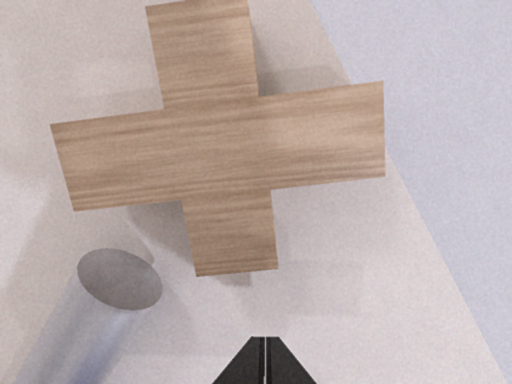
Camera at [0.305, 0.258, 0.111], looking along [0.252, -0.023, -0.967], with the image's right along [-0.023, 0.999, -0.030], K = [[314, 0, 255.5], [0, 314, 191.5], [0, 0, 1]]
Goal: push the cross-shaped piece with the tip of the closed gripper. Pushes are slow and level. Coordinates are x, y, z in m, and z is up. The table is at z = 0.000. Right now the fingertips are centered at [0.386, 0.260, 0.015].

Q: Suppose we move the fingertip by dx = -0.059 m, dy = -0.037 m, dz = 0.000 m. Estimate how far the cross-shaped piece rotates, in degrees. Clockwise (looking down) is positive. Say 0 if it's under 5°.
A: 32

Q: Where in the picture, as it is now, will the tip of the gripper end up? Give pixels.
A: [153, 176]
